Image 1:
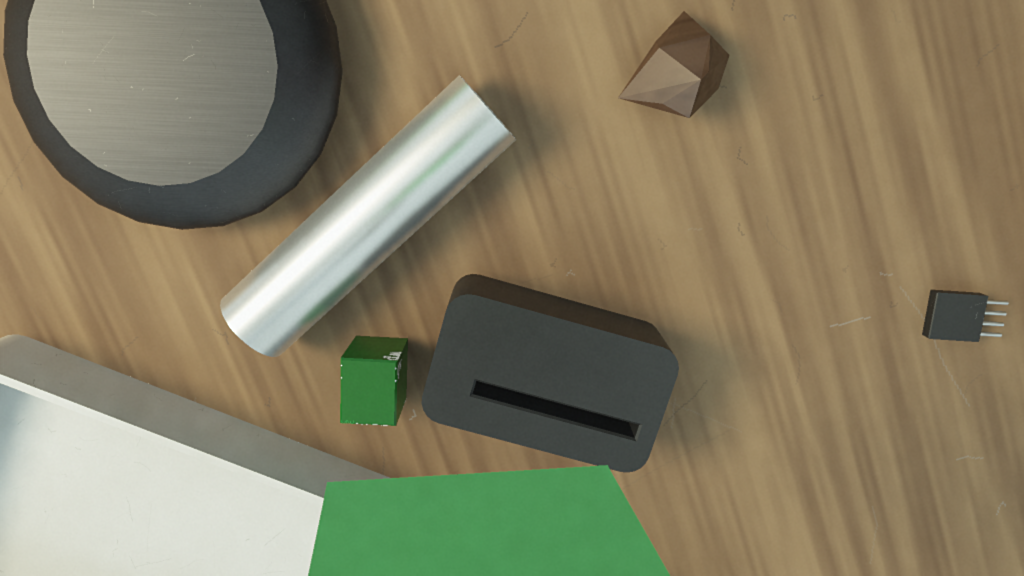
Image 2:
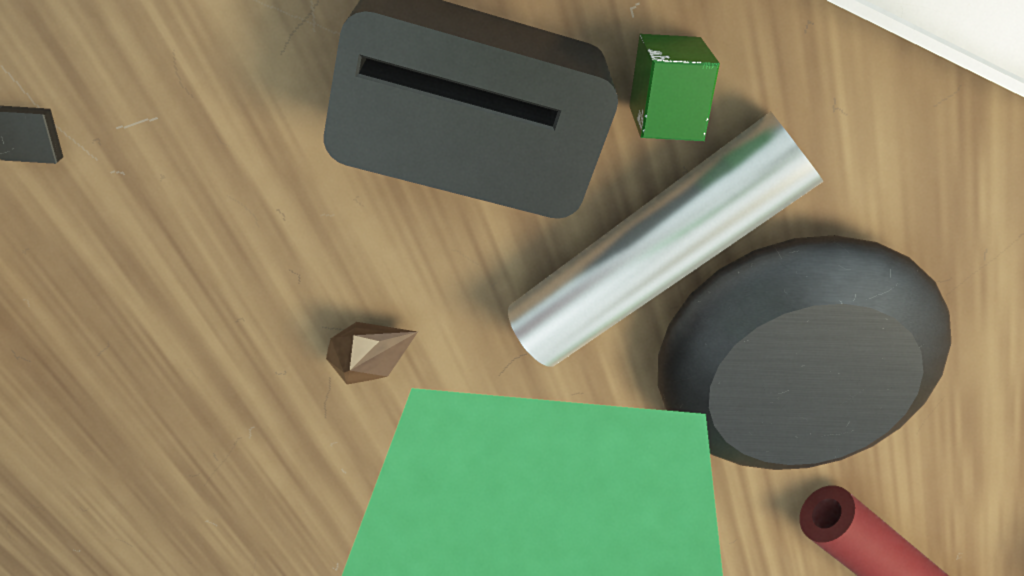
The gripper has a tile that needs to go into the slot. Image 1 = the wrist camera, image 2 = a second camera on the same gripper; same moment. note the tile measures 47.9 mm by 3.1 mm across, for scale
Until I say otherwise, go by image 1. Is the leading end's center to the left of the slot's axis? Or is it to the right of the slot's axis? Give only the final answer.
Left
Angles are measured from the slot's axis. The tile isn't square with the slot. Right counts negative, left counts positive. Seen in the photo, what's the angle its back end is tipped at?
-8°
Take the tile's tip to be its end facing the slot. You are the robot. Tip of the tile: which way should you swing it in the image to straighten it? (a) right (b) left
a
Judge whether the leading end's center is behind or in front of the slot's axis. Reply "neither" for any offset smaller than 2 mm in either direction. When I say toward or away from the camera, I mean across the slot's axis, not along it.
In front
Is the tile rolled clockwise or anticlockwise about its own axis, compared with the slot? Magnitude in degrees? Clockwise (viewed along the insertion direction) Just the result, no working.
16° anticlockwise
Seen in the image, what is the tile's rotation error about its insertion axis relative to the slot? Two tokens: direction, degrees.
anticlockwise 16
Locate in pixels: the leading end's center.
(470, 481)
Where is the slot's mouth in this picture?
(556, 410)
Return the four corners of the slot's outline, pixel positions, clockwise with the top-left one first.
(476, 381), (639, 425), (635, 438), (472, 394)
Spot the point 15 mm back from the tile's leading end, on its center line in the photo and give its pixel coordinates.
(478, 526)
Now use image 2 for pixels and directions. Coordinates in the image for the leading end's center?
(555, 407)
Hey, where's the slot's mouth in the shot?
(459, 93)
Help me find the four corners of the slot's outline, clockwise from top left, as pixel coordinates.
(361, 57), (558, 112), (552, 127), (358, 74)
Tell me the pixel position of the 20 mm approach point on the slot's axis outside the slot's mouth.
(454, 124)
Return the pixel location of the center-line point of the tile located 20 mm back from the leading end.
(543, 500)
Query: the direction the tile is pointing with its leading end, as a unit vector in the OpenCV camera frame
[0.13, -0.54, 0.83]
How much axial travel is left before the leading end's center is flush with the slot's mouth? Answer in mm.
88.6 mm
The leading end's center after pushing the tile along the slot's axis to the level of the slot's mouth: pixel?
(539, 176)
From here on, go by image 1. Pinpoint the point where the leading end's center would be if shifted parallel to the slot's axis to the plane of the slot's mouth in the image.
(486, 337)
